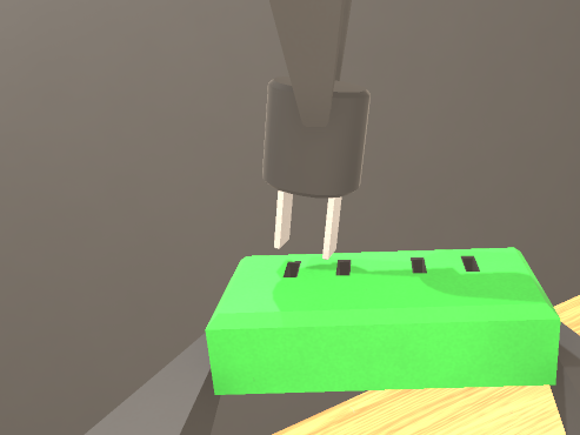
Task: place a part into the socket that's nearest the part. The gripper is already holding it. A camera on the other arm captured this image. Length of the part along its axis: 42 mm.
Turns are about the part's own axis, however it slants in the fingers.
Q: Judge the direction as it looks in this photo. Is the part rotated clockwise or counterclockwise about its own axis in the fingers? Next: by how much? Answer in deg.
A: 14 deg clockwise

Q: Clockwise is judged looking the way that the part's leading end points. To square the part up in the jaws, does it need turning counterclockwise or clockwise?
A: counterclockwise

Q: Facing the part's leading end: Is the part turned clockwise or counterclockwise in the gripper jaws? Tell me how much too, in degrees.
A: 14 deg counterclockwise

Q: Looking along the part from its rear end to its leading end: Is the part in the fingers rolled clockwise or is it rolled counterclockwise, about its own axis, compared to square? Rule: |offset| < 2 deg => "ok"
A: clockwise
